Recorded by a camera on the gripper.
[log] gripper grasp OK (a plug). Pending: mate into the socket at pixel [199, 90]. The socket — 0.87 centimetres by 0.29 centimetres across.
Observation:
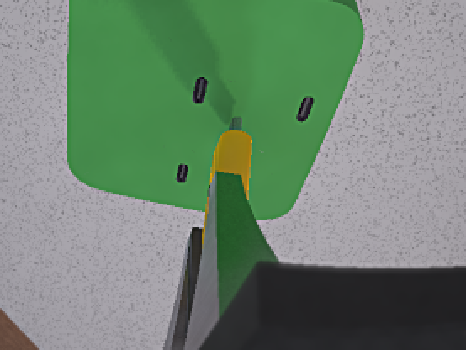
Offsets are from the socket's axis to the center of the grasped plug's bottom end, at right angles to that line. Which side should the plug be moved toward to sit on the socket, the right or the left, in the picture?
left

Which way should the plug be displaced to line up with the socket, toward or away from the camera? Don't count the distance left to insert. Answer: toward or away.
toward

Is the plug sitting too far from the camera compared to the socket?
Yes

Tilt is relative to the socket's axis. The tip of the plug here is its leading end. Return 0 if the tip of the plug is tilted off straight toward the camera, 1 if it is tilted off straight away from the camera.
0

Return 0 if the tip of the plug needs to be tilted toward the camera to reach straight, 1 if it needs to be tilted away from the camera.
1
